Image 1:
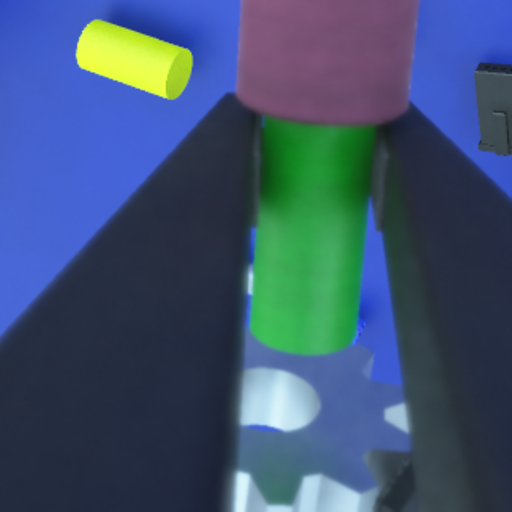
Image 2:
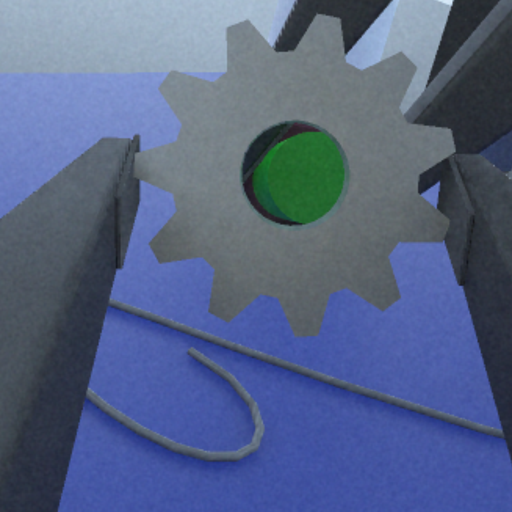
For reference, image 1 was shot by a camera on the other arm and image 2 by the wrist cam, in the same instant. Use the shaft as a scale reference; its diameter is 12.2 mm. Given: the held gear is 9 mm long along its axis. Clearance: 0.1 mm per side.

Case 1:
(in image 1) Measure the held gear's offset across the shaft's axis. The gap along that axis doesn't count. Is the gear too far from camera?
Yes
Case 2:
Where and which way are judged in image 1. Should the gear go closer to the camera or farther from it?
Closer
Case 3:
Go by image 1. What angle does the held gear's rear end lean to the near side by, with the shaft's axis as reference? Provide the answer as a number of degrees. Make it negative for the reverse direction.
-5
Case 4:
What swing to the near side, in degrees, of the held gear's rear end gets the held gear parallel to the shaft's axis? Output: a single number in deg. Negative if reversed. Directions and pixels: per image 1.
5
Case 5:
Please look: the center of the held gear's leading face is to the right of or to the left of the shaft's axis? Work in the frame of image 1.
Left
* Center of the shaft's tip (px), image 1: [303, 328]
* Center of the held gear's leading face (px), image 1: [268, 398]
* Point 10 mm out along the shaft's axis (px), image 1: [296, 405]
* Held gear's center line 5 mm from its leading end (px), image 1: [264, 432]
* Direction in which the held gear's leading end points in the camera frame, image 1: [0.12, -0.92, -0.37]
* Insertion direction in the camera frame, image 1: [0.07, -0.95, -0.29]
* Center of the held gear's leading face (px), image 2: [293, 174]
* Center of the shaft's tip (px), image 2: [314, 178]
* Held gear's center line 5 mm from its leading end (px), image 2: [293, 175]
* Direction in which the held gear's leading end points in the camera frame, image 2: [0.02, -0.04, 1.00]
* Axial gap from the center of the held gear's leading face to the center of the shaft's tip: 10.7 mm
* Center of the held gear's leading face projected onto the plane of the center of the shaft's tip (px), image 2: [283, 175]
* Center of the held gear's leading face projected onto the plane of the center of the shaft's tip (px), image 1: [274, 317]
